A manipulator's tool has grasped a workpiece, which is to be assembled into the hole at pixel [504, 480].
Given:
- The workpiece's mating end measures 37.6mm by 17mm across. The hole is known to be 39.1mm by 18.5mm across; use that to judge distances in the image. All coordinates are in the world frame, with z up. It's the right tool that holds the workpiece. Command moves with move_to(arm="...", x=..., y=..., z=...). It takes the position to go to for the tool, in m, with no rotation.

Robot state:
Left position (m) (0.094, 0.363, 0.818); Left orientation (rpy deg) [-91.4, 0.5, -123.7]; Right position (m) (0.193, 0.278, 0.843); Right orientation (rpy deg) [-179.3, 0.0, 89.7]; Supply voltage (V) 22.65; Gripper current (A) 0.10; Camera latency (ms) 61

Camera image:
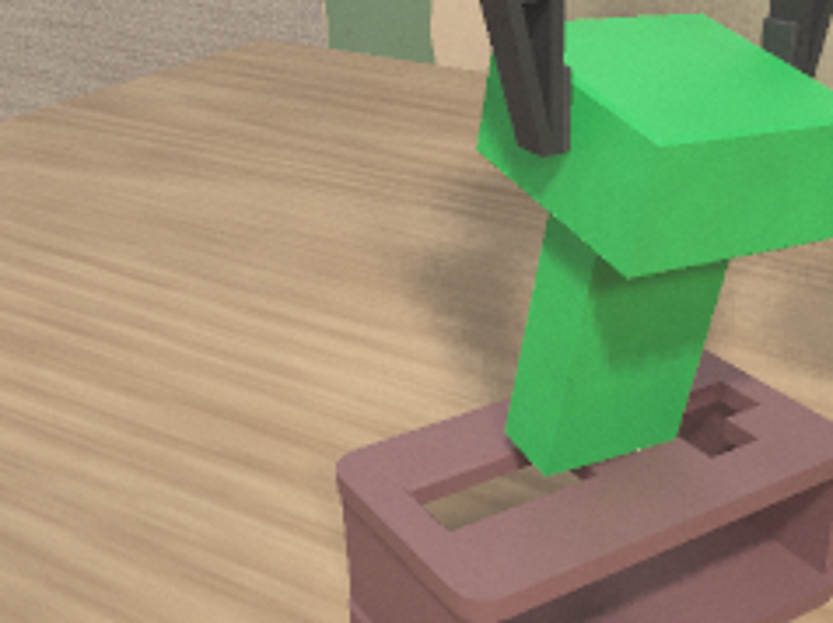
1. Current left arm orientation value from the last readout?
[-91.4, 0.5, -123.7]
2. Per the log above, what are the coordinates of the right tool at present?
(0.193, 0.278, 0.843)
